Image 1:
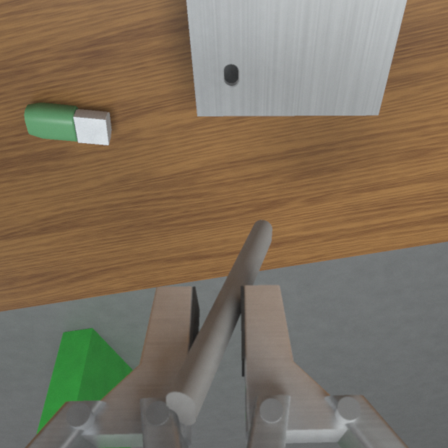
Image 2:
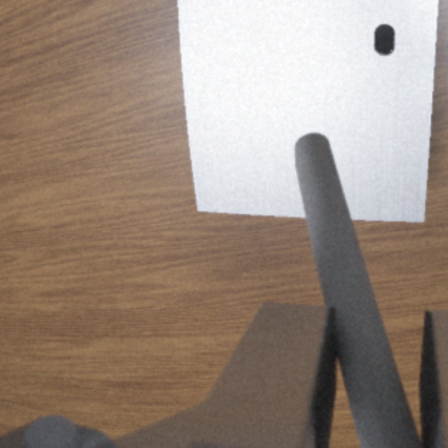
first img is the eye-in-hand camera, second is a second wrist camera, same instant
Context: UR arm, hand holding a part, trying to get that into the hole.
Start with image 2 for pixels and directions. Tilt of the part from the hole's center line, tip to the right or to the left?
left
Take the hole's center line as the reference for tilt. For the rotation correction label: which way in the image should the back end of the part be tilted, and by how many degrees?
Left, 15°
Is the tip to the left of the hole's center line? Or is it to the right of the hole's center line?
left
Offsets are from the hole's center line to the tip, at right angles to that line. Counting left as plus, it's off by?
9.9 mm
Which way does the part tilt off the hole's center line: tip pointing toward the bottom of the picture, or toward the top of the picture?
up
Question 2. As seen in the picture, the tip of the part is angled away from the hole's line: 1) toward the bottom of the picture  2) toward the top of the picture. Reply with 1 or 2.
2
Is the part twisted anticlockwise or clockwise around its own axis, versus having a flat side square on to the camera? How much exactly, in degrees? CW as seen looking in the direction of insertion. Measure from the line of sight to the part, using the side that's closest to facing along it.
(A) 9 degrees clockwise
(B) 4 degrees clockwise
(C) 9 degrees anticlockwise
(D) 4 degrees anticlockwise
A
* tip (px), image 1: [262, 233]
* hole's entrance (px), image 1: [231, 75]
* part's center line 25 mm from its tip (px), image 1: [240, 281]
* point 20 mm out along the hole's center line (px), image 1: [231, 102]
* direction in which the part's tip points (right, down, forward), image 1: [0.25, -0.53, 0.81]
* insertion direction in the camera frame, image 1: [-0.03, -0.77, 0.64]
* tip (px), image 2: [312, 155]
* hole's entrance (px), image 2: [384, 40]
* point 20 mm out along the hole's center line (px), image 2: [383, 55]
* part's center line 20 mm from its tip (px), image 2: [335, 248]
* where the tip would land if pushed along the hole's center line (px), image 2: [353, 37]
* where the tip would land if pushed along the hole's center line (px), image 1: [254, 76]
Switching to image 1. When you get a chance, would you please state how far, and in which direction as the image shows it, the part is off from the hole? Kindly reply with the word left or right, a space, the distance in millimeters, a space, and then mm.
right 9.9 mm
